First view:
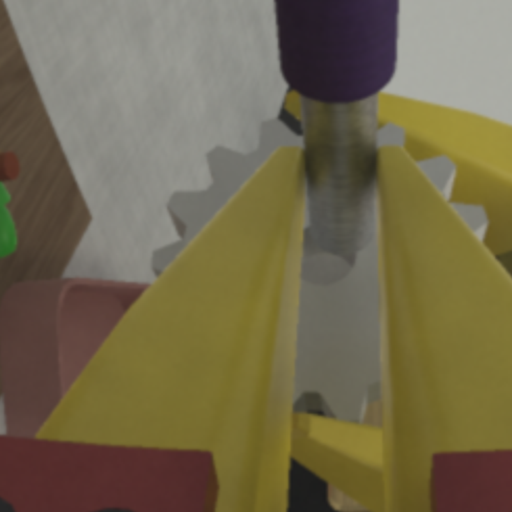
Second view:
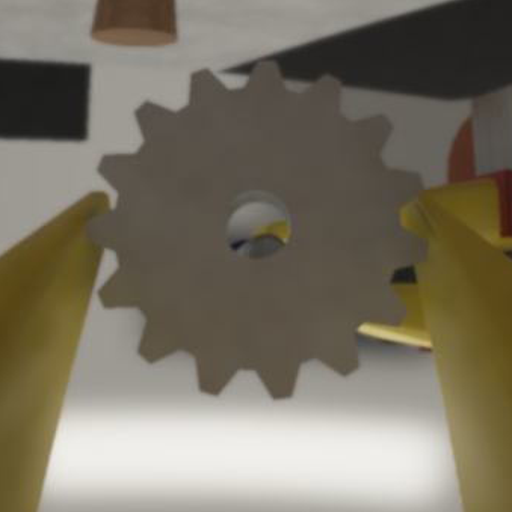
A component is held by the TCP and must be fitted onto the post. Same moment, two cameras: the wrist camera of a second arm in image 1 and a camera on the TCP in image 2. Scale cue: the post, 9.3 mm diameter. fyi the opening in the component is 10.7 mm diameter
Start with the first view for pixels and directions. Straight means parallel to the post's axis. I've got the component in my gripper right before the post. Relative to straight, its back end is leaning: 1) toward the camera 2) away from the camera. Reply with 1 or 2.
2
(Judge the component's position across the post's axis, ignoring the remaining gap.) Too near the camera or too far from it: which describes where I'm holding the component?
Too far from it.
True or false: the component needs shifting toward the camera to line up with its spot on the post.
True
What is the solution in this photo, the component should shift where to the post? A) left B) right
B
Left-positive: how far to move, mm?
-3 mm
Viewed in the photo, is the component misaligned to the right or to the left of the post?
Left
